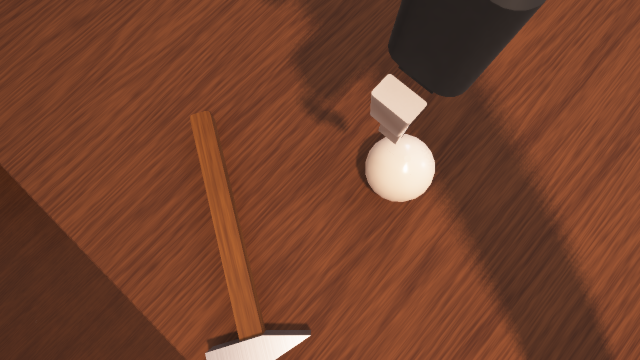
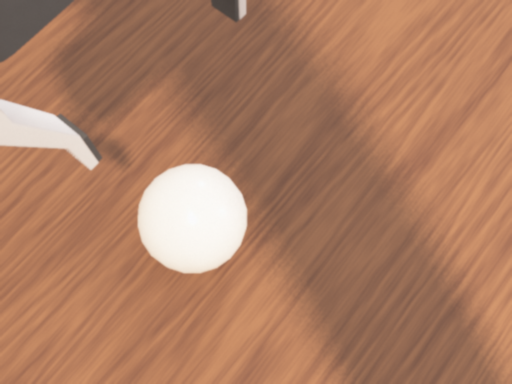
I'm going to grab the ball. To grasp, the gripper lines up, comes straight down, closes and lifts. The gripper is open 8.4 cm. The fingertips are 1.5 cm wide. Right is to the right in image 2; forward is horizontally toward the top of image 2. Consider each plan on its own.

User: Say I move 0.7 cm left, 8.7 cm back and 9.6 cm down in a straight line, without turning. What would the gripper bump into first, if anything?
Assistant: The ball

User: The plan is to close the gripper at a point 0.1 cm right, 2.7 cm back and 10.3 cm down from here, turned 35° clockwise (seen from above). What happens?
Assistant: It's held firmly, and lifts cleanly.

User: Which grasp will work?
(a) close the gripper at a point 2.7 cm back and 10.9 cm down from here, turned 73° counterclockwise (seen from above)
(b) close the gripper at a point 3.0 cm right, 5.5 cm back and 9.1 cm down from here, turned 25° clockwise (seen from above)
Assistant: (a)

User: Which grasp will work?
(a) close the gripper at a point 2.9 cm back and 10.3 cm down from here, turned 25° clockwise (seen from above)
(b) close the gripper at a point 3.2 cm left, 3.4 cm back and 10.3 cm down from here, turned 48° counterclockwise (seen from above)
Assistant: (a)

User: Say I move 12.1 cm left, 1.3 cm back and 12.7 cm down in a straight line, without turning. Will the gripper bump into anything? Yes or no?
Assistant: No

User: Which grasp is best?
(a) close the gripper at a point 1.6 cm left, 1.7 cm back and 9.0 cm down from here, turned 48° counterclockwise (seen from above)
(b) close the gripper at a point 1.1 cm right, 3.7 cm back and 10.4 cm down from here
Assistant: (b)

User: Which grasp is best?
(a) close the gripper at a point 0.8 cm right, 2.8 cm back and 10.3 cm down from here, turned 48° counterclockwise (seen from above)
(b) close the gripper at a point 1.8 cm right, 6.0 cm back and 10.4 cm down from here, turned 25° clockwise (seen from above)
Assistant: (a)

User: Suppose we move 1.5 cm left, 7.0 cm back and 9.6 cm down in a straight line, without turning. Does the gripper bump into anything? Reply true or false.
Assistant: true
